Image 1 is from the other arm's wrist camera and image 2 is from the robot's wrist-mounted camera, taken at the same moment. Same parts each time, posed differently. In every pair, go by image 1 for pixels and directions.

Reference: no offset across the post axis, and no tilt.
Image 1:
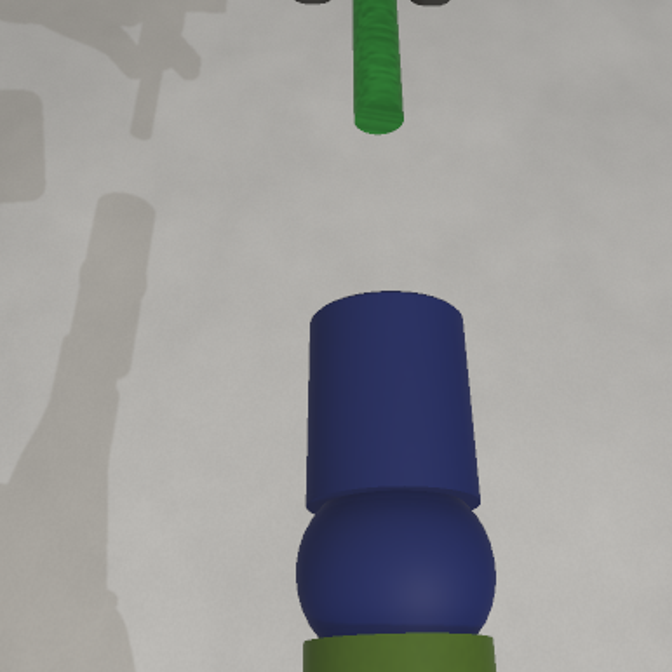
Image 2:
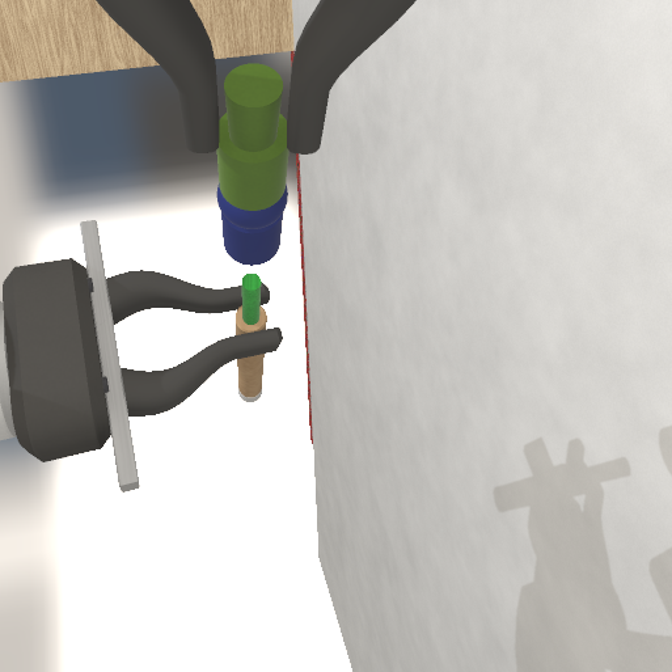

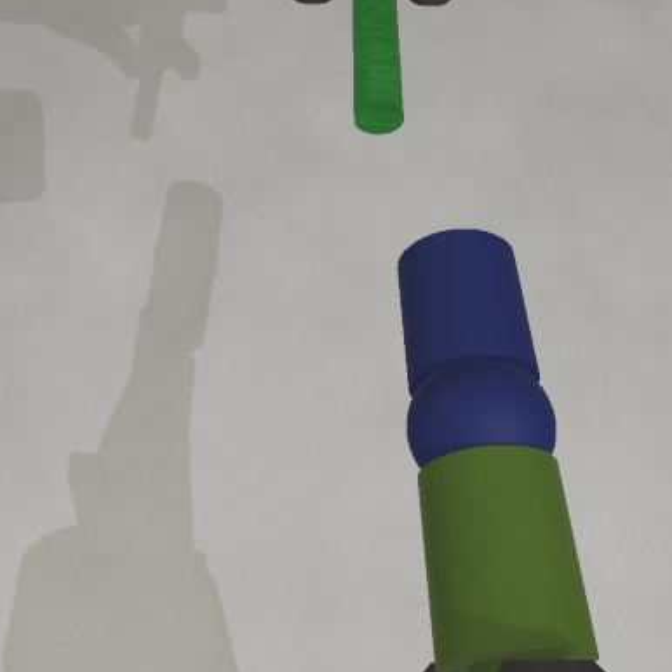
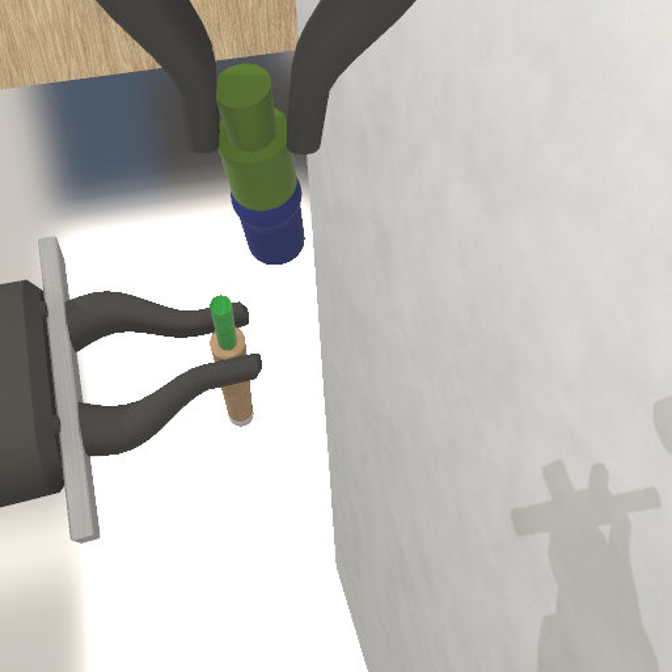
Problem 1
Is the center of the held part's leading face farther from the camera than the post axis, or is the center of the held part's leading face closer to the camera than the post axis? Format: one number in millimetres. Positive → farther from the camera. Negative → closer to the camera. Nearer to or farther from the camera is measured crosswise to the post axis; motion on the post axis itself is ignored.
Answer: 19.9

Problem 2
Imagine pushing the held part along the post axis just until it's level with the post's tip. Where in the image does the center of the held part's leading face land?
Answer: (449, 199)

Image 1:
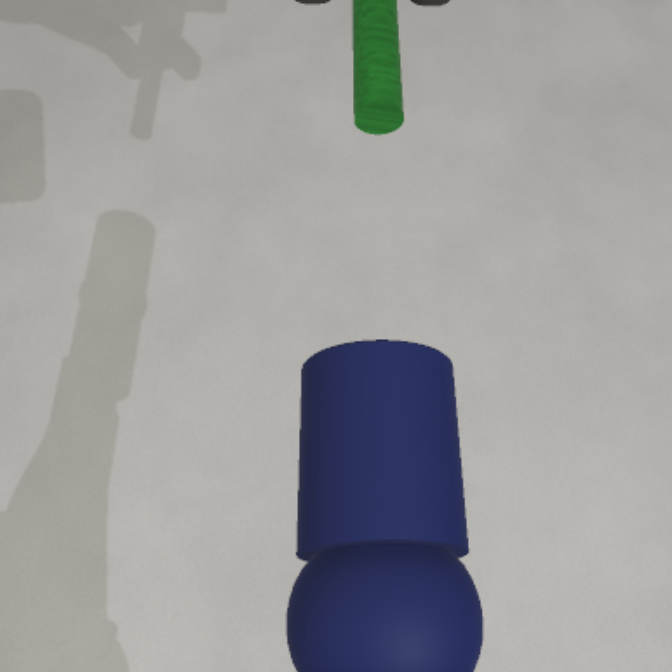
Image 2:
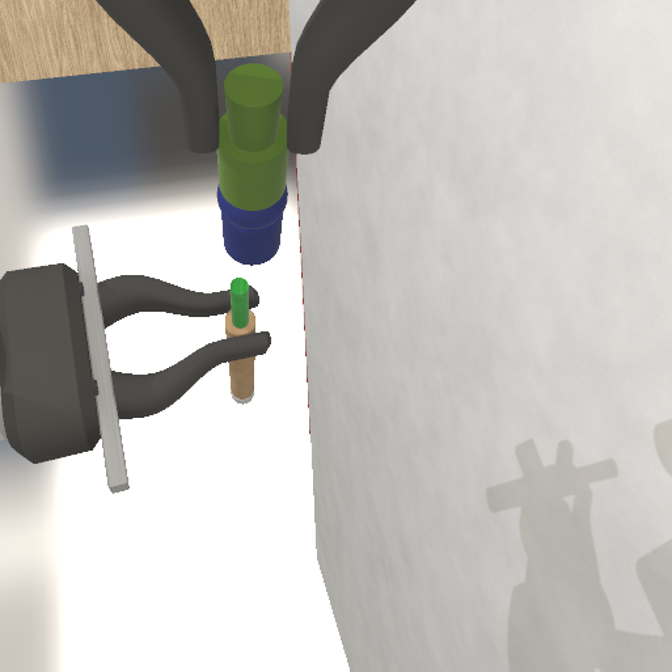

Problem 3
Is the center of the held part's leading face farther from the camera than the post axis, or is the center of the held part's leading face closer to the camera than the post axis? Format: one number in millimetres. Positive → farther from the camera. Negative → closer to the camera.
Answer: 3.7

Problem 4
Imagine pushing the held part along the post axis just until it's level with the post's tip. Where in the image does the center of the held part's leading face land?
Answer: (370, 137)

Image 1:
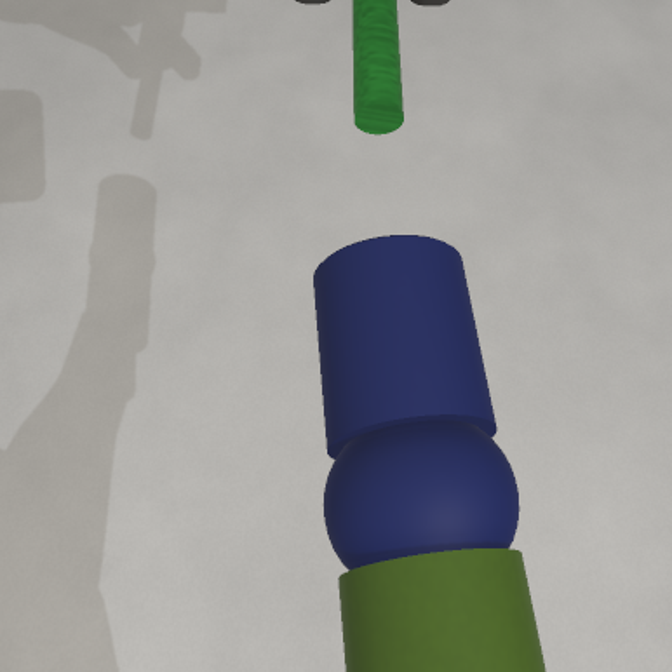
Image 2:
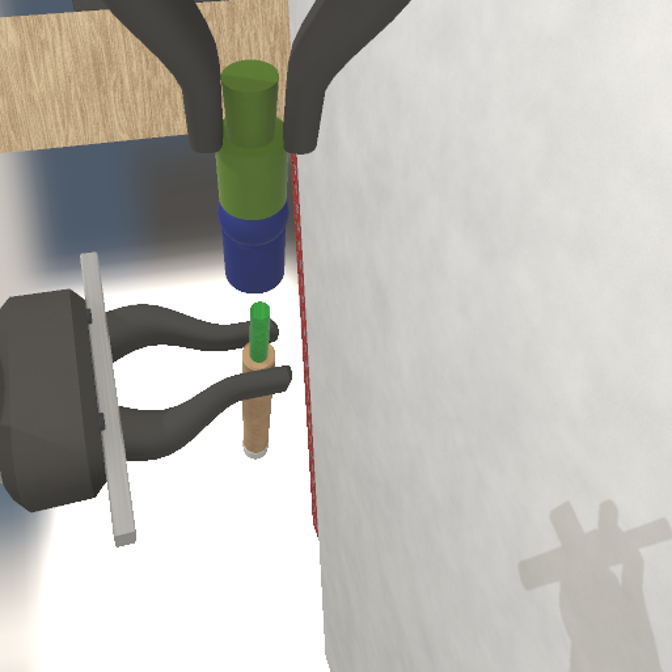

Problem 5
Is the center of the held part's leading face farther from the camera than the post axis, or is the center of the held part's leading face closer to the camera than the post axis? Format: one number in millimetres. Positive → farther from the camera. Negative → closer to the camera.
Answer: -1.9

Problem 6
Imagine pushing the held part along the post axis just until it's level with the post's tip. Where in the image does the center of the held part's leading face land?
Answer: (381, 110)
